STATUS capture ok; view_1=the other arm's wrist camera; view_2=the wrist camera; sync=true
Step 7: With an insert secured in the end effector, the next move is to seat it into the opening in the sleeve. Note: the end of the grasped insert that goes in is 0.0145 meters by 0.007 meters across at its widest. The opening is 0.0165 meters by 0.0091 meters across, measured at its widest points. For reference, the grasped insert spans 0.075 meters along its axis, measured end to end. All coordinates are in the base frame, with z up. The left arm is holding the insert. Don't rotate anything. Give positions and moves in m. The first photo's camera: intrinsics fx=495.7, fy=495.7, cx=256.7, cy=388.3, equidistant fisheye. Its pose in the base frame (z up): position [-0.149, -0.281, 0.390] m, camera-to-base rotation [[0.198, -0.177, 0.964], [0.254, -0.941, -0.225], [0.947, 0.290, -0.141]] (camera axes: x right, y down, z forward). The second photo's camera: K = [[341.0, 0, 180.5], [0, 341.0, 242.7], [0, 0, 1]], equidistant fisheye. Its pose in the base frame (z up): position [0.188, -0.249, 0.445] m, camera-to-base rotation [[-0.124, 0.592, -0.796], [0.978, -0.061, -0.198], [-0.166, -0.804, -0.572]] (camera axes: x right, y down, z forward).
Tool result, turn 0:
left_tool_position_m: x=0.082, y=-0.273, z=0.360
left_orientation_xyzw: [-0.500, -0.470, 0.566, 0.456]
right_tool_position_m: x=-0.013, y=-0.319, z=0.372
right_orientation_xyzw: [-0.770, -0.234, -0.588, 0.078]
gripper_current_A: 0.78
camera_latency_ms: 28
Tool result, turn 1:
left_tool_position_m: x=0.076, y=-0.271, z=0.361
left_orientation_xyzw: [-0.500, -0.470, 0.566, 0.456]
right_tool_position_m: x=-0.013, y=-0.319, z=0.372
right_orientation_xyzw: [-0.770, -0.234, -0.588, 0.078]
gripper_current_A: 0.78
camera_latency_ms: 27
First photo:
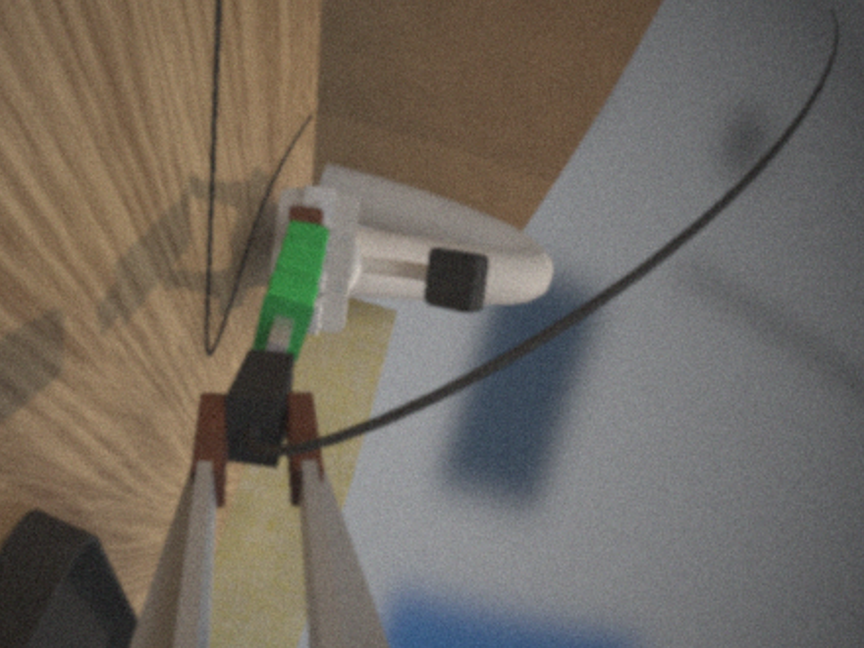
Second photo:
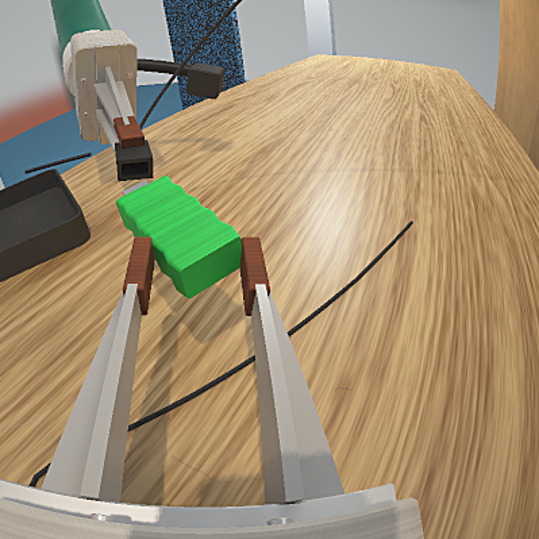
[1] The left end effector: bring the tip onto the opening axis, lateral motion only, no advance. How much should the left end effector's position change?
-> x=-0.001, y=0.002, z=0.002
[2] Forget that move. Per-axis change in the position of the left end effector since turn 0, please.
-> x=-0.006, y=0.002, z=0.001
